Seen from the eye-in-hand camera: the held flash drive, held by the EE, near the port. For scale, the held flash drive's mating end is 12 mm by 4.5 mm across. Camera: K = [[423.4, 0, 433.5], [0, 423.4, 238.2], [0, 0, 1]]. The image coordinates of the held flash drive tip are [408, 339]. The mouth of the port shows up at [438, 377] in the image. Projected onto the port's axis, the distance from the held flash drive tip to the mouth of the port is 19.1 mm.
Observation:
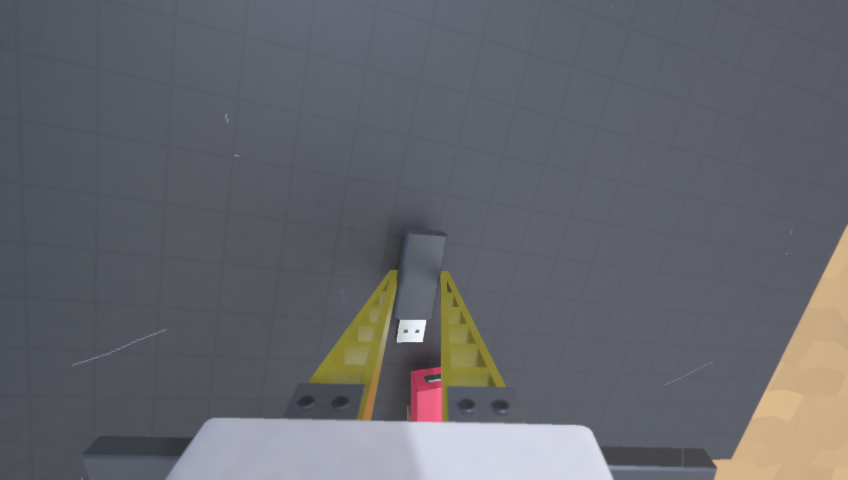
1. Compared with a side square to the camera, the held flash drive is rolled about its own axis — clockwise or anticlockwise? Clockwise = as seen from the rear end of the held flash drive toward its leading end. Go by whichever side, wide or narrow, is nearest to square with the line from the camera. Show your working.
Across its leading end, its midline runs from [395, 340] to [421, 339]
Square to the camera, that would run from [395, 337] to [421, 342]
So it's rolled about 19° anticlockwise
Final answer: Anticlockwise

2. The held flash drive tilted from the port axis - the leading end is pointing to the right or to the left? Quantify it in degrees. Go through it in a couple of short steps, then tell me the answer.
Leading end at [408, 339]
50 mm back along its center line: [426, 233]
If it were straight, that would be at [408, 233]
The difference has a component of 17.9 px to the right
At about 2.43 px/mm, that's 17.9 / 2.43 = 7.4 mm
Its rear end leans asin(7.4 / 50) = 9° that way, so its leading end points to the left
Final answer: 9 deg left

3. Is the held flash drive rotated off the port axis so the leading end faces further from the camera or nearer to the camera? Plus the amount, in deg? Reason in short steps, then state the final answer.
Leading end at [408, 339]
50 mm back along its center line: [426, 233]
If it were straight, that would be at [408, 233]
The difference has a component of 1.1 px further from the camera
At about 0.75 px/mm, that's 1.1 / 0.75 = 1.5 mm
Its rear end leans asin(1.5 / 50) = 2° that way, so its leading end points nearer to the camera
Final answer: 2 deg nearer

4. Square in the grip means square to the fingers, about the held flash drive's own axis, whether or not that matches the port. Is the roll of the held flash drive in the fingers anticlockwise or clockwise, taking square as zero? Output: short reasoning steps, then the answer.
Across its leading end, its midline runs from [395, 340] to [421, 339]
Square in the fingers, that would run from [395, 337] to [421, 341]
So it's rolled about 17° anticlockwise
Final answer: Anticlockwise
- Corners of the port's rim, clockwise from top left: [423, 376], [449, 372], [452, 378], [426, 382]
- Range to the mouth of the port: 20.5 cm
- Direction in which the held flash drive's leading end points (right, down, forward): [-0.16, 0.94, 0.28]
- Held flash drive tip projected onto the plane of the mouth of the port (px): [408, 375]
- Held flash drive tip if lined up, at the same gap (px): [439, 341]
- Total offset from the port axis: 13.7 mm
